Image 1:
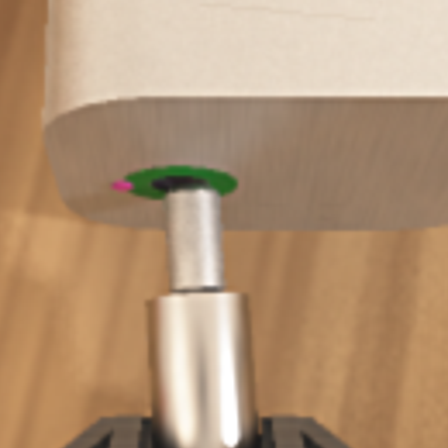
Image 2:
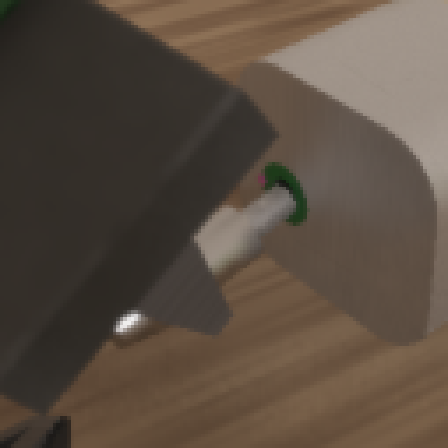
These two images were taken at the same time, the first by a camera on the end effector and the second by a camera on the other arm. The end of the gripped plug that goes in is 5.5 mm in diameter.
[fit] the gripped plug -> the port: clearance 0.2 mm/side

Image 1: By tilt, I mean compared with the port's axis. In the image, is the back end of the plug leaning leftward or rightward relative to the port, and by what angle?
Rightward, 4°
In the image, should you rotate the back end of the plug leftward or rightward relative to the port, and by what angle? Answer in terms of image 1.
Leftward, 4°
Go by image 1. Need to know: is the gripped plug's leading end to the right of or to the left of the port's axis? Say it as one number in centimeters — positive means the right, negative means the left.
0.11
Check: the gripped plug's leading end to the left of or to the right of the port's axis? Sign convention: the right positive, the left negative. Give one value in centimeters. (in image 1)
0.11
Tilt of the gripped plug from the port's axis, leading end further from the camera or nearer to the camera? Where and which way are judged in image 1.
nearer
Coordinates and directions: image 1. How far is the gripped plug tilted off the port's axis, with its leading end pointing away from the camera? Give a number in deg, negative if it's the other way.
-7
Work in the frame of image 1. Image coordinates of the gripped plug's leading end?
(191, 187)
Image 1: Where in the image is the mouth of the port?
(179, 184)
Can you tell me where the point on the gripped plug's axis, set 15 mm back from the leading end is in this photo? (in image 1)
(200, 340)
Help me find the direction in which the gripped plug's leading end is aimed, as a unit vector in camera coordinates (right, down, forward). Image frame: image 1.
[-0.06, -0.97, 0.23]
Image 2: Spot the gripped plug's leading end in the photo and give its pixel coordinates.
(287, 196)
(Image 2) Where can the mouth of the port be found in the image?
(284, 194)
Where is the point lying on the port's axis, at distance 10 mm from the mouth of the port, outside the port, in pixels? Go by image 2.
(239, 218)
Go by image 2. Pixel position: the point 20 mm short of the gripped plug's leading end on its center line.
(199, 263)
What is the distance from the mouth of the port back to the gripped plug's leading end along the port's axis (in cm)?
0.04
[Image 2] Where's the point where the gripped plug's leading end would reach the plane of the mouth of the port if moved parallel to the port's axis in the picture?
(289, 195)
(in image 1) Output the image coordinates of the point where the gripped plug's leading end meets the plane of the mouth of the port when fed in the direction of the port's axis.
(191, 183)
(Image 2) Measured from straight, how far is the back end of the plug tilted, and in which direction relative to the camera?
3°, away from the camera
